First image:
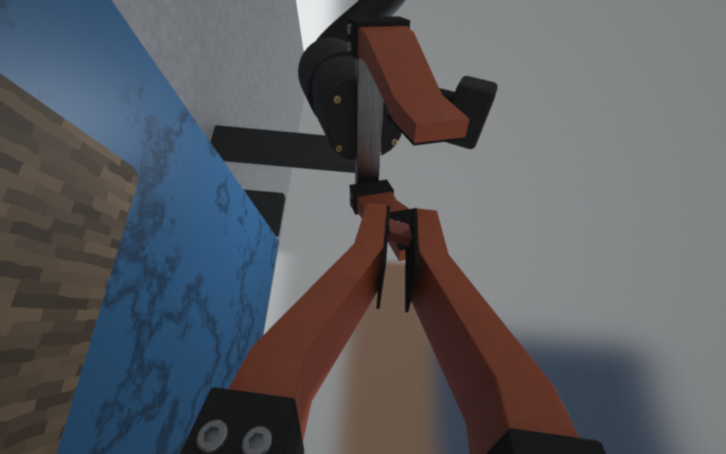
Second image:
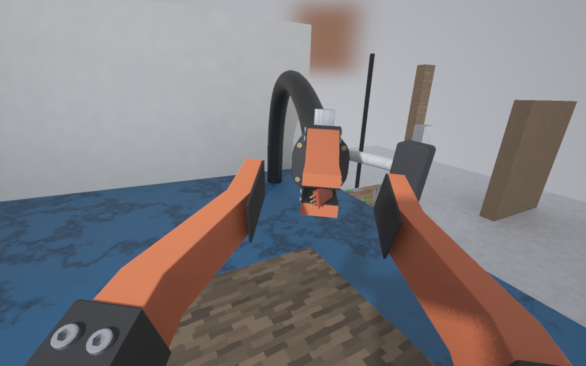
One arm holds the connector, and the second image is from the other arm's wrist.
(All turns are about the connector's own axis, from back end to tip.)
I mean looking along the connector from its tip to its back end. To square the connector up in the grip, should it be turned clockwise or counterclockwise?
clockwise
